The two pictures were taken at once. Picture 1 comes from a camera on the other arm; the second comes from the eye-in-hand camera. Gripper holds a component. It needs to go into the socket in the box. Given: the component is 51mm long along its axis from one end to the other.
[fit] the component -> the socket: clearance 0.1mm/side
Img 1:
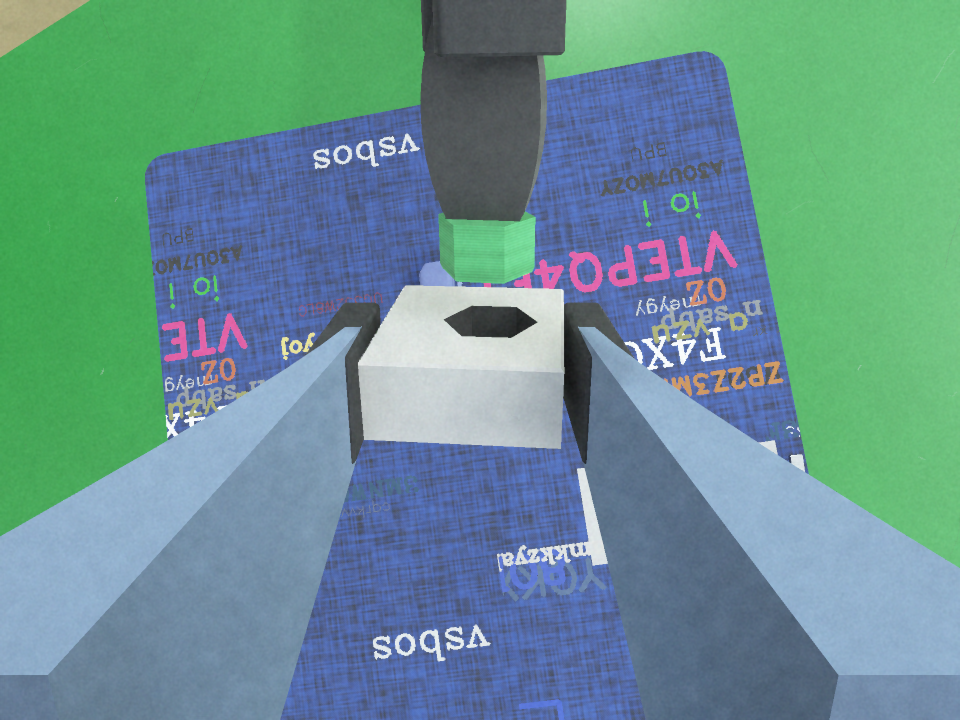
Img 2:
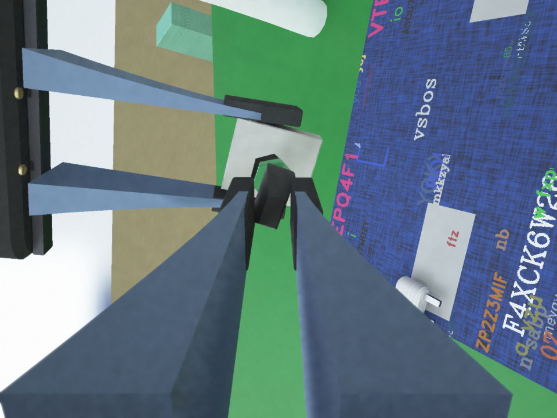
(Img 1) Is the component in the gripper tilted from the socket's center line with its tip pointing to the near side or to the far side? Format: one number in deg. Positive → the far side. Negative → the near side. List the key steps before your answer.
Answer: Tip at (486, 270)
30 mm back along its center line: (485, 110)
If it were straight, that would be at (485, 110)
The difference has a component of 0.0 px to the far side
At about 0.56 px/mm, that's 0.0 / 0.56 = 0.0 mm
Its tail end leans asin(0.0 / 30) = 0° that way
Answer: 0
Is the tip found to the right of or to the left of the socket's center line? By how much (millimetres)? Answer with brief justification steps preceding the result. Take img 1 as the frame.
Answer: Tip at (486, 270), socket at (490, 320)
Gap along the axis ≈ 10.0 mm
Pushed straight in, it lands at (487, 317)
Its miss has a component of 3.2 px left
Scale that way ≈ 4.93 px/mm
Offset = 3.2 / 4.93 = 0.6 mm
Answer: 0.6 mm left
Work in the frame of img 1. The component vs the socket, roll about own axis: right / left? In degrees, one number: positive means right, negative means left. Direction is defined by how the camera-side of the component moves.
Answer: -4
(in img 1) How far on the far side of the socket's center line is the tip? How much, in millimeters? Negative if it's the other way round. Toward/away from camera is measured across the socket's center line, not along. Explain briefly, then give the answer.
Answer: Img 1: tip at (486, 270), socket at (490, 320)
Img 2: tip at (273, 176), socket at (269, 172)
Let g be the gap along the axis, d the offset away from img 1's camera, and s the offset to the right in img 1
s ≈ -0.7 mm
In img 1 it looks 10.0 mm out along the axis: 0.93 g + 0.37 d = 10.0
In img 2 it looks 2.1 mm across the axis (right is positive): 1.0 d - 0.08 s = 2.1
Solving: g = 9.9 mm, d = 2.0 mm
Answer: 2.0
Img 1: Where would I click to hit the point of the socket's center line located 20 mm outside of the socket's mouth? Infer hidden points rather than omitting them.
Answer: (489, 222)
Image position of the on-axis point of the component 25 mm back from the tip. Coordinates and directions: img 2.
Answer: (272, 191)
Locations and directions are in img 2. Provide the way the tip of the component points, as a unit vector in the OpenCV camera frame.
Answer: [0.00, -0.32, 0.95]
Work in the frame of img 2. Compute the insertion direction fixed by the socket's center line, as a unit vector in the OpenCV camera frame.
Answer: [0.00, -0.32, 0.95]
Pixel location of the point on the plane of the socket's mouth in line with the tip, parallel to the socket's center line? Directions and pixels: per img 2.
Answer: (273, 171)
